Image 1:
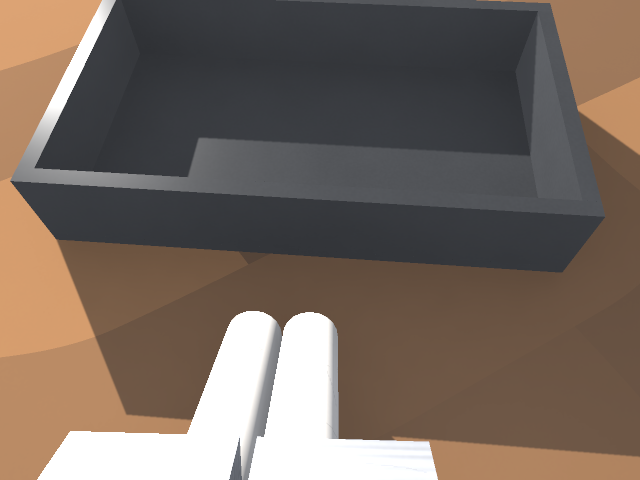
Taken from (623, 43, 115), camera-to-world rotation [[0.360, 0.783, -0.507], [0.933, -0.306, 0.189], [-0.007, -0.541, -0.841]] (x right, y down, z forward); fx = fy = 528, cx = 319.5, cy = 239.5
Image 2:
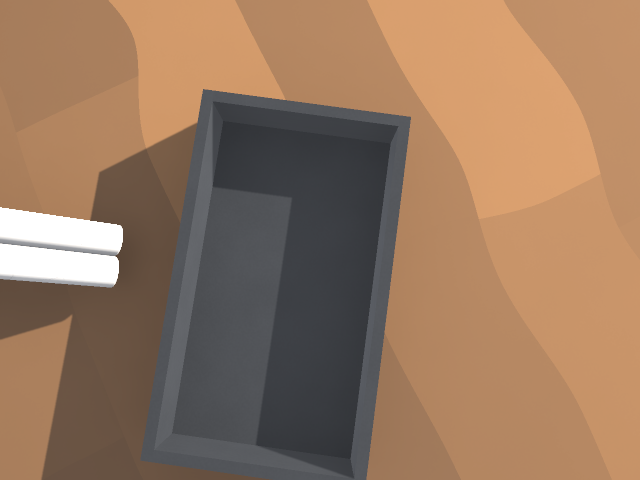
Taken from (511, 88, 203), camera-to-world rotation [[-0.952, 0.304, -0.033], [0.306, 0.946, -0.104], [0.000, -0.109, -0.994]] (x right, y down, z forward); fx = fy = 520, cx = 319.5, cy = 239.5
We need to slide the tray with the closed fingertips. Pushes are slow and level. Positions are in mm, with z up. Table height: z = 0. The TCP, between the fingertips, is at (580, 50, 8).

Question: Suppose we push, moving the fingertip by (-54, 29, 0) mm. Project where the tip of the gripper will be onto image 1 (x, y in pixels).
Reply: (319, 134)

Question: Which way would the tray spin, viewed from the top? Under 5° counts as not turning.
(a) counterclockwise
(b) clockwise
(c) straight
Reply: c
